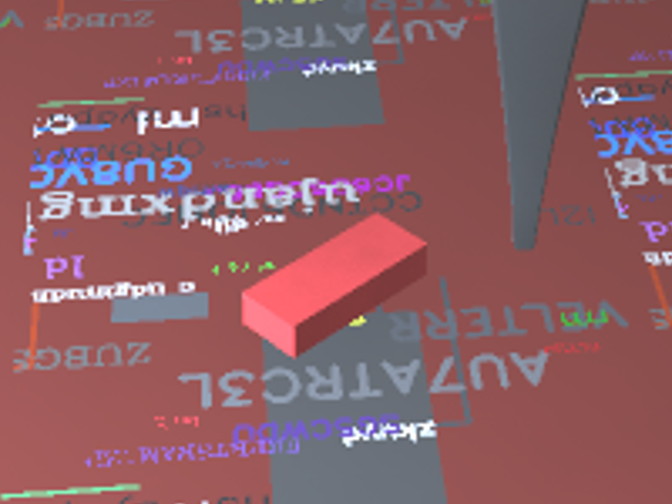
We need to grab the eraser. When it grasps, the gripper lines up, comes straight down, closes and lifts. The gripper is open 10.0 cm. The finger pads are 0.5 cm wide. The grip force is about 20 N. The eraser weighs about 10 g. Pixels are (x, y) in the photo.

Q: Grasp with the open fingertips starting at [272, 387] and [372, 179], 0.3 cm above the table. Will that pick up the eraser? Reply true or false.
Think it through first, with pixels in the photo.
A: Way in: clear.
The fingers overlap it by 0.9 cm from their tips.
Width at the pads: 4.1 cm
Once gripped, the pads press on it about 10° from head-on.
Weight: about 10 g
Center of mass: [336, 283], 0.8 cm horizontally from the middle of where it's gripped
The pads can hold that.
Answer: true
